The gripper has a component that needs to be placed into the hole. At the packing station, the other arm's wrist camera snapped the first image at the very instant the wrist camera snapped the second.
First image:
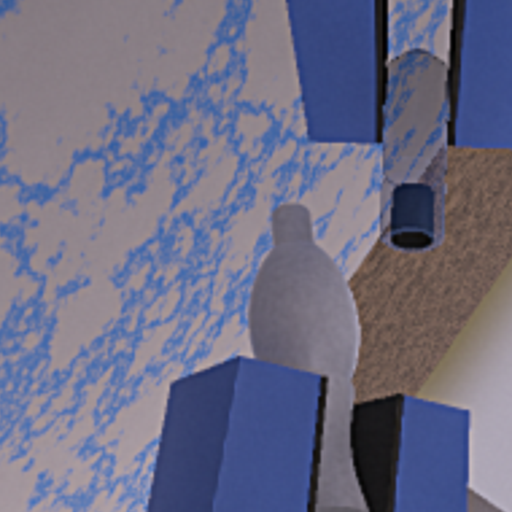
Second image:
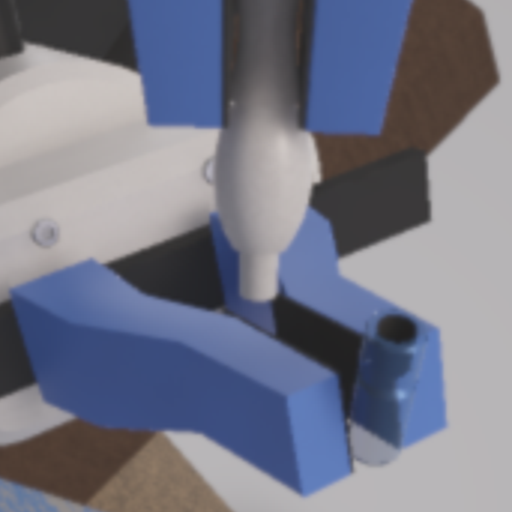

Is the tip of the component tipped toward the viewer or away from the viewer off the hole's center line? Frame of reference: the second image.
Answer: Toward
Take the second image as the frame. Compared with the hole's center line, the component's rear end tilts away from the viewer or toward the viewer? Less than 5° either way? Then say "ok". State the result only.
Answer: Away
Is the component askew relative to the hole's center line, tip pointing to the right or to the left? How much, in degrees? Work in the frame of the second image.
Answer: 3° right
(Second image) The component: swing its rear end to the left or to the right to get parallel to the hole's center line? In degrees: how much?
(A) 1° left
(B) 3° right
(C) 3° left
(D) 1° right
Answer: B
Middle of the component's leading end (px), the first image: (290, 217)
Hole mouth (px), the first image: (411, 240)
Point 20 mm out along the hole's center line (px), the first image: (406, 399)
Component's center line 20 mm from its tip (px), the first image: (308, 368)
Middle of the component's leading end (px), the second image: (257, 293)
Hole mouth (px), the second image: (397, 328)
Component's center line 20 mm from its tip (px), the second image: (264, 127)
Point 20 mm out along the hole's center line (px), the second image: (424, 195)
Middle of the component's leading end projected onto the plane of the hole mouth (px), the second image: (256, 311)
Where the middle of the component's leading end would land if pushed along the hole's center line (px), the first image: (292, 192)
